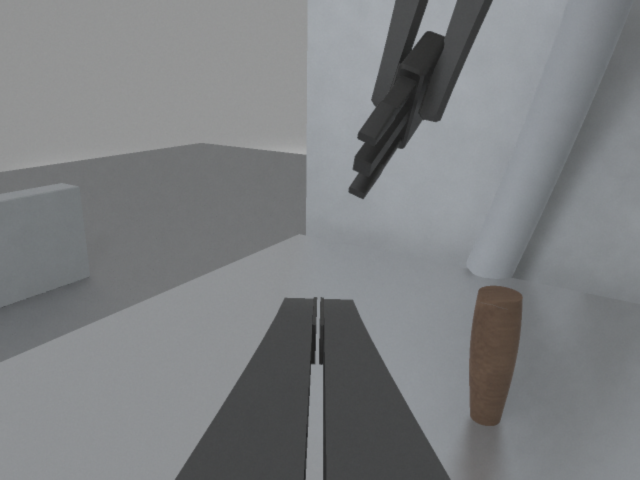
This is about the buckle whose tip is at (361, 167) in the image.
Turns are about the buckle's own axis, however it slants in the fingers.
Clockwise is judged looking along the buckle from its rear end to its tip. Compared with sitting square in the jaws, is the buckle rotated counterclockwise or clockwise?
counterclockwise
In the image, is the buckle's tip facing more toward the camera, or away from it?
toward
